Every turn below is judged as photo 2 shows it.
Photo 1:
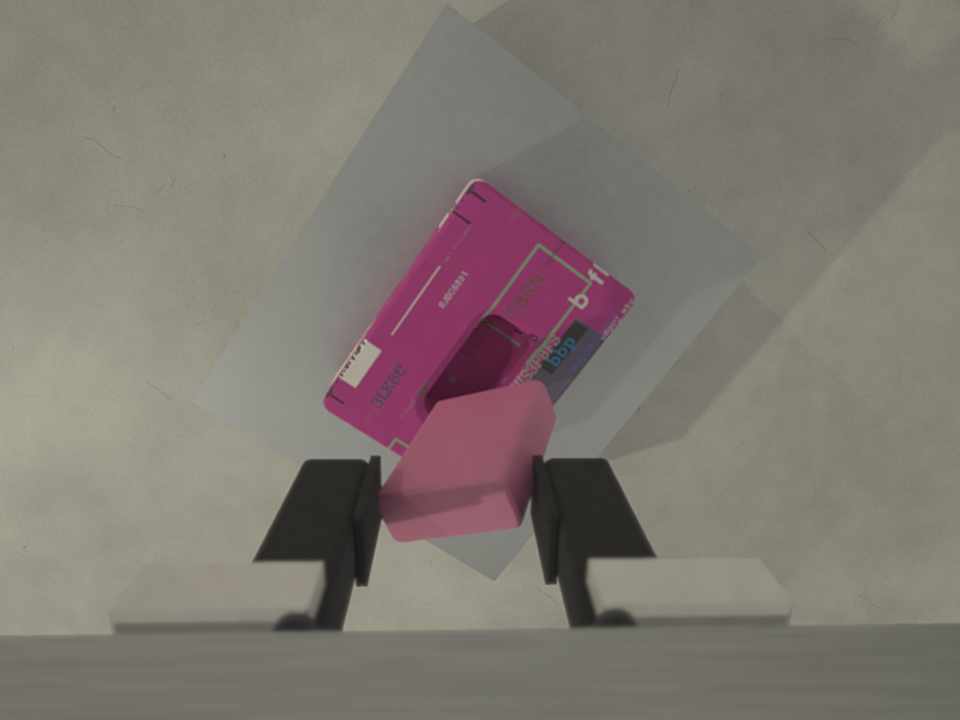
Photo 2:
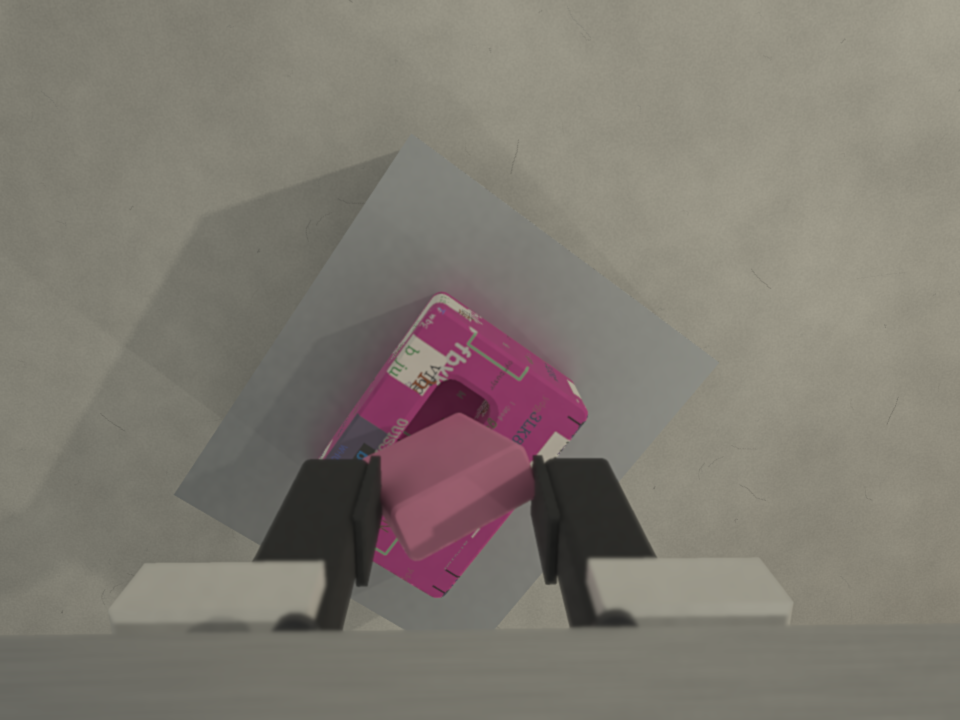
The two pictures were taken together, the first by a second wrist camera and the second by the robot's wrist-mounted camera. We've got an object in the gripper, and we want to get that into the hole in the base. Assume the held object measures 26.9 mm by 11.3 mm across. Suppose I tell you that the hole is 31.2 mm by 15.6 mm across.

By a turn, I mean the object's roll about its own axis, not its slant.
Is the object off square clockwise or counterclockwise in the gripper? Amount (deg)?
counterclockwise, 23°

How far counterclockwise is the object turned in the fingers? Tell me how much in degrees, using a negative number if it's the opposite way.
23
